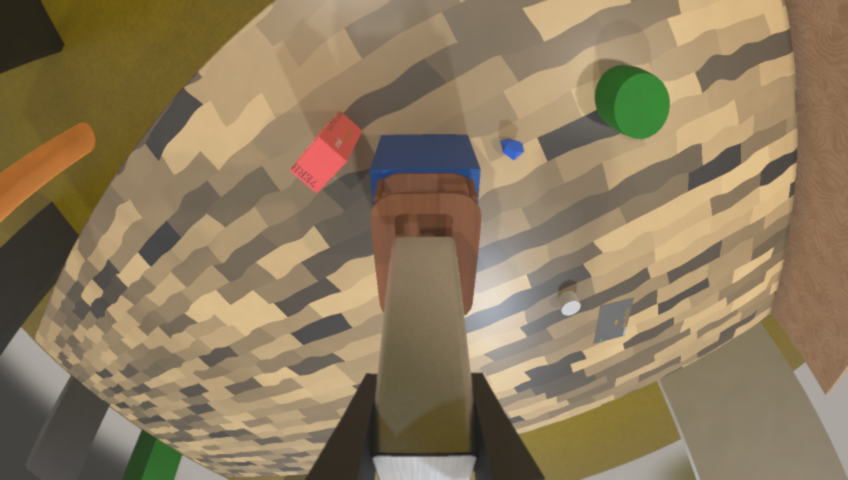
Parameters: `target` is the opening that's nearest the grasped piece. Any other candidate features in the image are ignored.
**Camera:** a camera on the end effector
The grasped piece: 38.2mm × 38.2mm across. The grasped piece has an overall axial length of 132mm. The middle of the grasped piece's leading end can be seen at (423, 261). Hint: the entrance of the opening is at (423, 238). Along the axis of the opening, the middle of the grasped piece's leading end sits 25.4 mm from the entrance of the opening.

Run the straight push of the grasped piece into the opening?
Yes. It's lined up and straight, so slide it straight in.
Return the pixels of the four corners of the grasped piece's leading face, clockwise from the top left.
(393, 237), (453, 237), (451, 282), (396, 282)
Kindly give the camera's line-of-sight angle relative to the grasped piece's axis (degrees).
38 degrees
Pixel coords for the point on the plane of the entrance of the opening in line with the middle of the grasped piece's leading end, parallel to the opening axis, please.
(423, 238)
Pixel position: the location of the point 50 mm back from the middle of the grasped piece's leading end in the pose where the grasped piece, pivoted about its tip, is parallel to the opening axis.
(424, 320)
